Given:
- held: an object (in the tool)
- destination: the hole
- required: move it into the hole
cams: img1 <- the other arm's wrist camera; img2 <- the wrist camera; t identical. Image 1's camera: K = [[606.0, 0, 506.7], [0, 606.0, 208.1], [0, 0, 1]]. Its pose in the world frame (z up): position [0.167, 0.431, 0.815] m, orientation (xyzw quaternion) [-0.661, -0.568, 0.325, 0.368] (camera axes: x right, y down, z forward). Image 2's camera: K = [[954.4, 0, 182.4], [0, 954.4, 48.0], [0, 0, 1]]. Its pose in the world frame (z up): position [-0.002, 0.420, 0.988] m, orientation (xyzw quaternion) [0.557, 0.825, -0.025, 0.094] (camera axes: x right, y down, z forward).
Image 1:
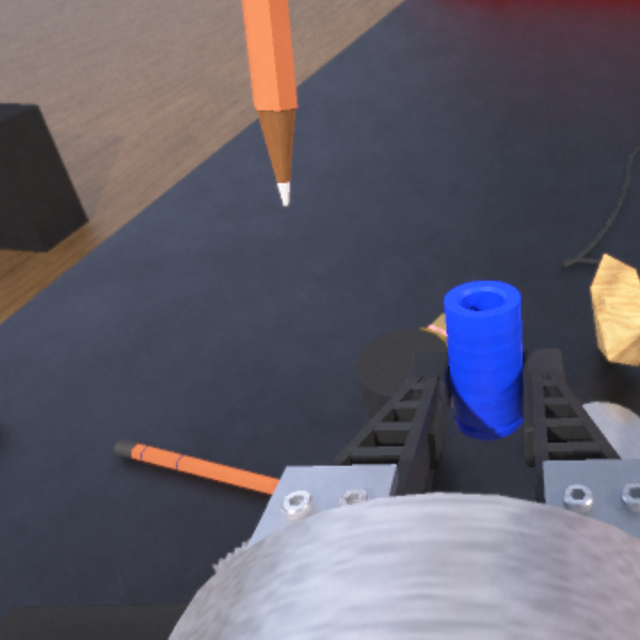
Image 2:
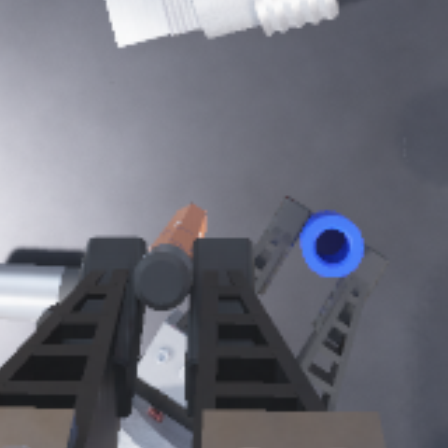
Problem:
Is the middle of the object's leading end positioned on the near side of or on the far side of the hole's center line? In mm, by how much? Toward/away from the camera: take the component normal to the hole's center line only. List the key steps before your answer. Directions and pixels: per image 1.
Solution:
Leading end at (286, 204), hole at (482, 298)
Gap along the axis ≈ 26.1 mm
Pushed straight in, it lands at (307, 327)
Its miss has a component of 3.9 px to the near side
Scale that way ≈ 2.3 px/mm
Offset = 3.9 / 2.3 = 1.7 mm
So: Near side, 1.7 mm

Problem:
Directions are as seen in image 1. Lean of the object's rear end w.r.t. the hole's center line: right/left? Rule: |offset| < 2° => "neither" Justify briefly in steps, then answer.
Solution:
Leading end at (286, 204)
30 mm back along its center line: (268, 38)
If it were straight, that would be at (257, 39)
The difference has a component of 11.5 px right
At about 6.18 px/mm, that's 11.5 / 6.18 = 1.9 mm
Its rear end leans asin(1.9 / 30) = 4° that way, so its leading end points left
So: Right

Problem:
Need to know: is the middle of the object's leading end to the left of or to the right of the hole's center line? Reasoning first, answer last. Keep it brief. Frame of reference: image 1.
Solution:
Leading end at (286, 204), hole at (482, 298)
Gap along the axis ≈ 26.1 mm
Pushed straight in, it lands at (307, 327)
Its miss has a component of 177.0 px left
Scale that way ≈ 4.88 px/mm
Offset = 177.0 / 4.88 = 36.3 mm
So: Left

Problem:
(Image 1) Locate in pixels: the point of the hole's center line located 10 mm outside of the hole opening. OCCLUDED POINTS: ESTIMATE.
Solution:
(479, 255)

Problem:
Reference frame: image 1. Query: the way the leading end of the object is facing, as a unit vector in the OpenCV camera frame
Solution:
[-0.02, 0.94, 0.33]

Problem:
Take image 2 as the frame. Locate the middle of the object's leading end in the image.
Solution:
(194, 213)

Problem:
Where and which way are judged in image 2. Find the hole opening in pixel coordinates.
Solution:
(332, 246)

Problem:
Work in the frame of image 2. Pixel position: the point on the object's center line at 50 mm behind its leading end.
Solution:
(185, 233)

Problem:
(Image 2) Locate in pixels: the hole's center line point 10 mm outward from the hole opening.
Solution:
(334, 249)

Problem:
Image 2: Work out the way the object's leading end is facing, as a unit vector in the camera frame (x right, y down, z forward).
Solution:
[0.05, 0.09, 0.99]

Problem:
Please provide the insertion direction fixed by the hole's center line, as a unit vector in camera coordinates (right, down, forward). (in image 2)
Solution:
[0.11, 0.12, 0.99]

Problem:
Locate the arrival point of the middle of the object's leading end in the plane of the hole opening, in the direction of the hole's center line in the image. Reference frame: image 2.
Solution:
(203, 209)

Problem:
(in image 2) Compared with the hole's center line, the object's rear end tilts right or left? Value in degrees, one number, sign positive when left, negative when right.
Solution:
-3
